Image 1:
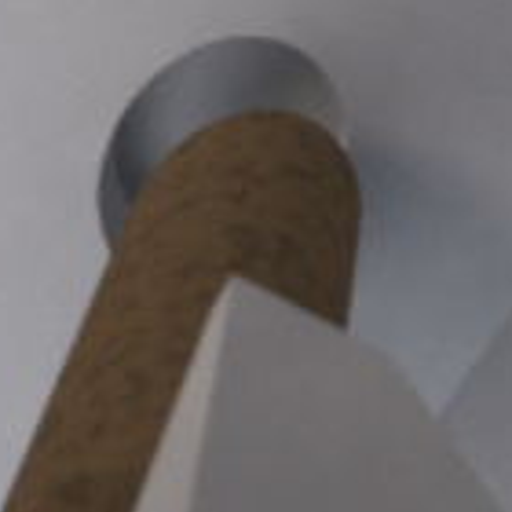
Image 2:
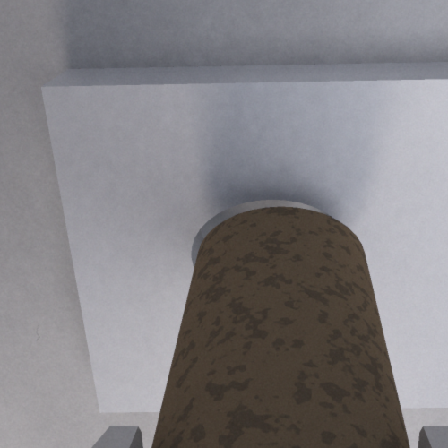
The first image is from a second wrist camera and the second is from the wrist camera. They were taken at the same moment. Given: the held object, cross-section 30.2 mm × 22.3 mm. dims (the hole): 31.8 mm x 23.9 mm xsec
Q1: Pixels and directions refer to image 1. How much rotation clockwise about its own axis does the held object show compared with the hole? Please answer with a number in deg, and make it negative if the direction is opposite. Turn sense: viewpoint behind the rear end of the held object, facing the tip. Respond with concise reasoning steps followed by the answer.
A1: Across its tip, its midline runs from (142, 187) to (332, 297)
Matched to the hole, that would run from (141, 189) to (333, 296)
So it's rolled about 1° clockwise
Final answer: 1

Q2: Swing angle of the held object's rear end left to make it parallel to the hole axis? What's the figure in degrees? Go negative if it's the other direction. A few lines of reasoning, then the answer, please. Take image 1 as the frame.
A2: Tip at (237, 243)
10 mm back along its center line: (226, 283)
If it were straight, that would be at (230, 286)
The difference has a component of 4.5 px left
At about 10.54 px/mm, that's 4.5 / 10.54 = 0.4 mm
Its rear end leans asin(0.4 / 10) = 2° that way, so its tip points right
Final answer: -2

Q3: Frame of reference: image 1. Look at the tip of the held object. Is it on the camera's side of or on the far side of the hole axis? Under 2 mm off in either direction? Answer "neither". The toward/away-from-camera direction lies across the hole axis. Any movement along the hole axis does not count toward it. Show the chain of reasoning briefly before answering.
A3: Image 1: tip at (237, 243), hole at (220, 173)
Image 2: tip at (281, 261), hole at (272, 255)
Let g be the gap along the axis, d the offset away from image 1's camera, and s the offset to the right in image 1
s ≈ 3.0 mm
In image 1 it looks 6.4 mm out along the axis: 0.39 g + 0.92 d - 0.02 s = 6.4
In image 2 it looks 1.1 mm out along the axis: 0.48 g - 0.32 d - 0.82 s = 1.1
Solving: g = 9.4 mm, d = 3.0 mm
Final answer: Far side

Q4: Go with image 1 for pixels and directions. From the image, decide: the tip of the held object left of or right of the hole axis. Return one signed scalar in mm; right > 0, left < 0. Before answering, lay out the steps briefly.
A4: Tip at (237, 243), hole at (220, 173)
Gap along the axis ≈ 9.6 mm
Pushed straight in, it lands at (244, 205)
Its miss has a component of 29.2 px right
Scale that way ≈ 9.61 px/mm
Offset = 29.2 / 9.61 = 3.0 mm
Final answer: 3.0

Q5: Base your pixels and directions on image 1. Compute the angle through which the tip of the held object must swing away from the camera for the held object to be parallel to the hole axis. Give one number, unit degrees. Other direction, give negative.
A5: -1
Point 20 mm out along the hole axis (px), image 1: (203, 254)
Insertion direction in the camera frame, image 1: [0.10, -0.40, 0.91]
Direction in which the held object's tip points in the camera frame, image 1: [0.13, -0.38, 0.92]
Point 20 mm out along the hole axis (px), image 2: (270, 313)
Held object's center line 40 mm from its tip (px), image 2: (280, 436)
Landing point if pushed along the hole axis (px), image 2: (281, 237)

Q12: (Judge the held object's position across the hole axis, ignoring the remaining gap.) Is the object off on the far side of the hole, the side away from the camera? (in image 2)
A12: No

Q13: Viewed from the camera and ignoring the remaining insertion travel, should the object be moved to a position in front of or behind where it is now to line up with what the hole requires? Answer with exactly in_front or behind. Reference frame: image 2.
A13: behind
